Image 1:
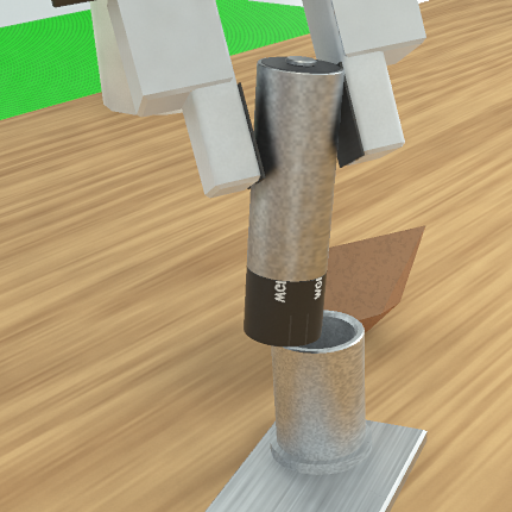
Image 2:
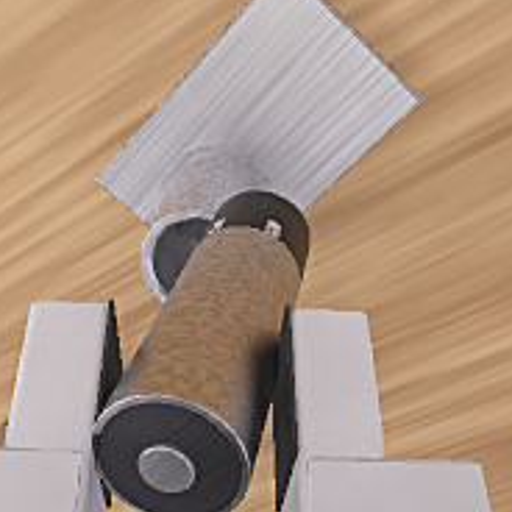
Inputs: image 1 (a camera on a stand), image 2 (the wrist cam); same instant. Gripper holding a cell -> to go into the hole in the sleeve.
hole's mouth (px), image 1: [317, 329]
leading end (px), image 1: [282, 331]
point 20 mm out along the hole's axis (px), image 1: [315, 265]
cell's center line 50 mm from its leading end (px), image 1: [295, 147]
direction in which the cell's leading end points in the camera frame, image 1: [-0.09, 0.90, 0.43]
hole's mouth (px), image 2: [198, 265]
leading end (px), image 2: [260, 237]
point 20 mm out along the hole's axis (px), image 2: [186, 309]
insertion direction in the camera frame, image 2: [0.11, -0.47, 0.87]
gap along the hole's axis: 7 mm
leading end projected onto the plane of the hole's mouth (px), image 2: [261, 224]
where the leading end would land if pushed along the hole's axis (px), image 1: [283, 355]

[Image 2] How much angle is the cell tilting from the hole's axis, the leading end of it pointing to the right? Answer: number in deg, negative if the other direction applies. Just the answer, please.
7

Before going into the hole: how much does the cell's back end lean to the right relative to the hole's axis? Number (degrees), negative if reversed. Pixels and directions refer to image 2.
-7

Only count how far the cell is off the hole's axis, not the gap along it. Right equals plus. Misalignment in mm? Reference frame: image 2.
12 mm

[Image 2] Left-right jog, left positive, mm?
12 mm

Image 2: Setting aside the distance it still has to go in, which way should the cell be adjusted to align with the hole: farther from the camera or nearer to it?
Farther

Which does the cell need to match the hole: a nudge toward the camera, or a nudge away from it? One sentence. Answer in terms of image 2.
It needs a nudge away from the camera.

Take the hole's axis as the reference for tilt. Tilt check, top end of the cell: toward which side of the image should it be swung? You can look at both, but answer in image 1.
Left

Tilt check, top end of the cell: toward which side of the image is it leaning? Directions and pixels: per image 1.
Right
